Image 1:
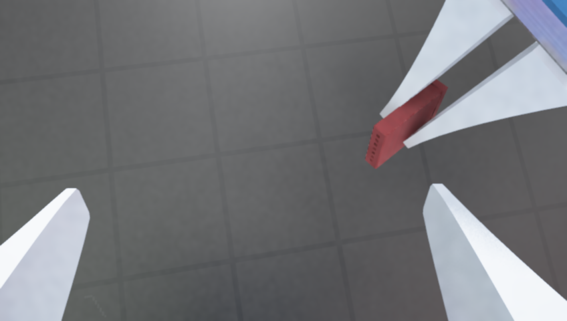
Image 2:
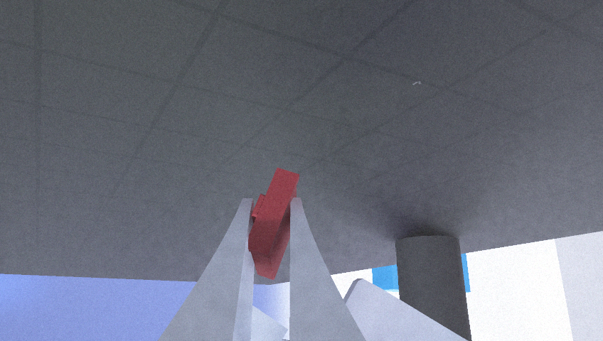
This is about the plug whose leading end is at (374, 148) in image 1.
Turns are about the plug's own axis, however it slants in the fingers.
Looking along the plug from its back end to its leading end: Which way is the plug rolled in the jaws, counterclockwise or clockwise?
Clockwise

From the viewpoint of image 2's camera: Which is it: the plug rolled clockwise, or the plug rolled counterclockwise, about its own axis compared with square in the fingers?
Clockwise

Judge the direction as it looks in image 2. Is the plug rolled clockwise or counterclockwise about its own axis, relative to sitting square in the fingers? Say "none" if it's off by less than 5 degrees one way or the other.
Clockwise

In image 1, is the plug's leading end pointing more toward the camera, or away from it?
Toward

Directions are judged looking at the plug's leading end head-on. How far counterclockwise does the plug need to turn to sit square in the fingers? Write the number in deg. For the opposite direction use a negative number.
-20.0
